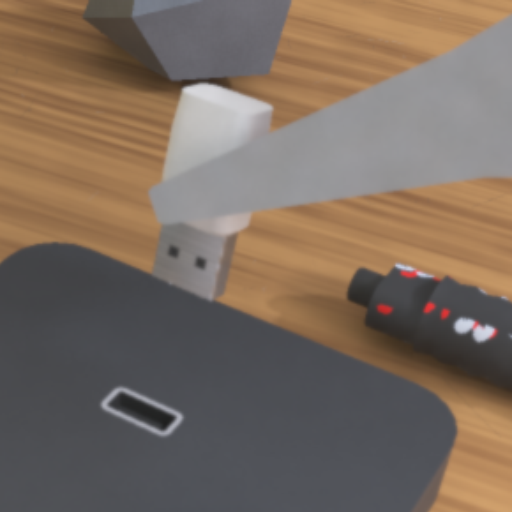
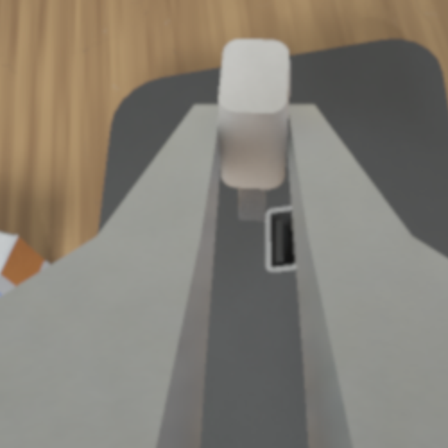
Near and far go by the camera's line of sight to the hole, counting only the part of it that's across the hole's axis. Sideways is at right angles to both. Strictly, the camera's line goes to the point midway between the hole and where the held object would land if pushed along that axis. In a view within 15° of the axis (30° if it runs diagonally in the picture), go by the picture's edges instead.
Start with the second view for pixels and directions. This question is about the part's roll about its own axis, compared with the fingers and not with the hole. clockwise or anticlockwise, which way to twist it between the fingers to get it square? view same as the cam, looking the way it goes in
anticlockwise

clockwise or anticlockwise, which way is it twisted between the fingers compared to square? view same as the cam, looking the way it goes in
clockwise

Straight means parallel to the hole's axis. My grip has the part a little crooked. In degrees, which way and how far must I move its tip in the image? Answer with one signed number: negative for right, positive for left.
-14°

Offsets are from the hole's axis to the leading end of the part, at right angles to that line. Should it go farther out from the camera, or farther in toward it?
Farther out from the camera, 6.1 mm.

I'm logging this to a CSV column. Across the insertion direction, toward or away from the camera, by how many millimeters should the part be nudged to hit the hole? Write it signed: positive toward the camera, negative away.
-6.1

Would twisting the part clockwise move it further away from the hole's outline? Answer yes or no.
Yes

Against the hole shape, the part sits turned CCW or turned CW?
CW
